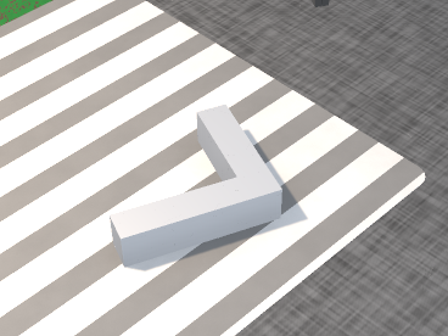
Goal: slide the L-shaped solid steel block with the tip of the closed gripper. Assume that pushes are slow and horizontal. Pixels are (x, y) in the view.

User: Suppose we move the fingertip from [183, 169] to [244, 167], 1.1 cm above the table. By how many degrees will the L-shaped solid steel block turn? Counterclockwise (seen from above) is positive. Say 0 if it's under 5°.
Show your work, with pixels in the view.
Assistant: In the view, it goes mostly right.
The center of mass is at [211, 190]. Projected to the push's height, it's at [211, 195].
The push's line passes above the center of mass.
Pushing right, above the center of mass, turns it clockwise.
Answer: -18
